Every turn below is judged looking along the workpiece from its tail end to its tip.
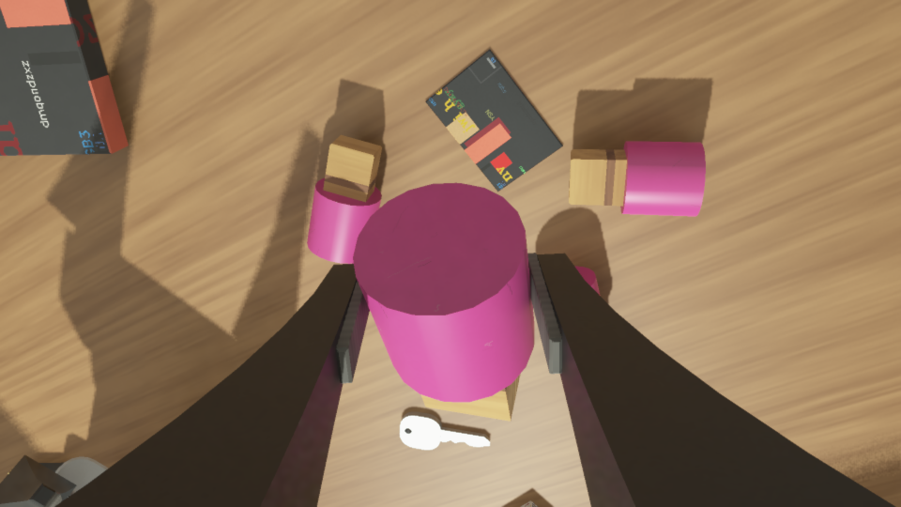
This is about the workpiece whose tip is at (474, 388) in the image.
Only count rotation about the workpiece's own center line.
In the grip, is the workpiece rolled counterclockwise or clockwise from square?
Clockwise
